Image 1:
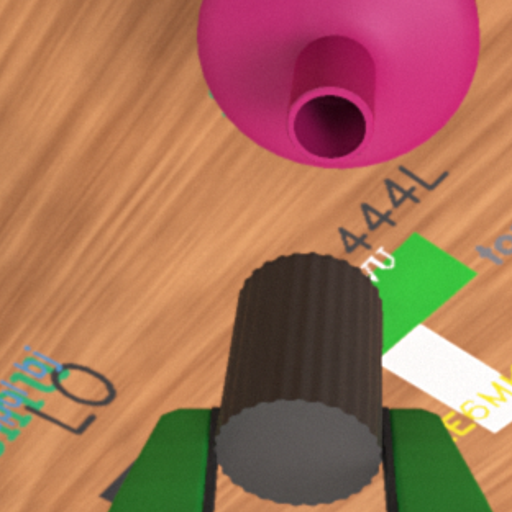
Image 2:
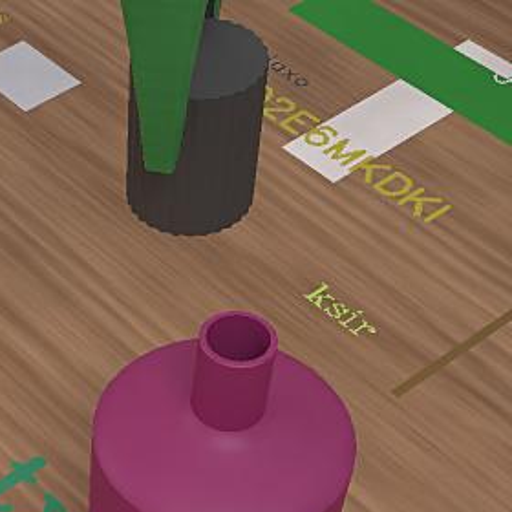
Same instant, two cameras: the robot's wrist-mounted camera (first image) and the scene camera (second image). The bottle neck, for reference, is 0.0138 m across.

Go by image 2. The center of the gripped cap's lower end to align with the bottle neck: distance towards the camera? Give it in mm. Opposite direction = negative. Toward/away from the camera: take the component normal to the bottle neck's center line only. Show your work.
Image 2: leading end at [189, 194], bottle neck at [238, 337]
Image 1: leading end at [310, 307], bottle neck at [329, 127]
Let g be the gap along the axis, d the offset away from image 2's camera, and s the offset to the right in image 2
s ≈ -11.3 mm
In image 2 it looks 21.9 mm out along the axis: 0.69 g + 0.72 d + 0.02 s = 21.9
In image 1 it looks -0.4 mm across the axis (right is positive): -0.99 d - 0.15 s = -0.4
Solving: g = 29.9 mm, d = 2.1 mm
=> 2.1
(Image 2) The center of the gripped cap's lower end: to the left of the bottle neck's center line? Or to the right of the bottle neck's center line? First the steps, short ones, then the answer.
Leading end at [189, 194], bottle neck at [238, 337]
Gap along the axis ≈ 29.8 mm
Pushed straight on, it lands at [175, 321]
Its miss has a component of 64.8 px to the left
Scale that way ≈ 5.74 px/mm
Offset = 64.8 / 5.74 = 11.3 mm
=> left
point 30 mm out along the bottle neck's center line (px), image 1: [319, 244]
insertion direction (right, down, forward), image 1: [0.07, -0.65, 0.75]
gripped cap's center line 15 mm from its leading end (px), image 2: [194, 119]
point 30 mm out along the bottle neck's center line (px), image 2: [259, 208]
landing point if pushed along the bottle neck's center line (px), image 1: [321, 188]
